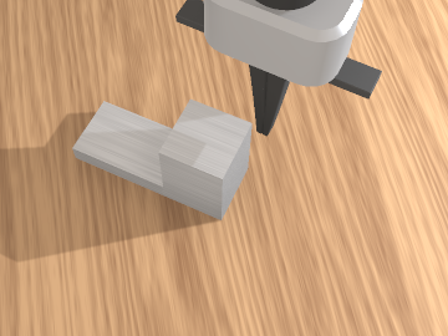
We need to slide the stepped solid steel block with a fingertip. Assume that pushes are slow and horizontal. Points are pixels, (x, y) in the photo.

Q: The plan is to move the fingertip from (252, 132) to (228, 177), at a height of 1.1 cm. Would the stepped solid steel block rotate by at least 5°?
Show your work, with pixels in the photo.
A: In the photo, it goes mostly down.
The center of mass is at (185, 157). Projected to the push's height, it's at (186, 166).
The push's line passes right of the center of mass.
Pushing down, right of the center of mass, turns it clockwise.
Answer: Yes.
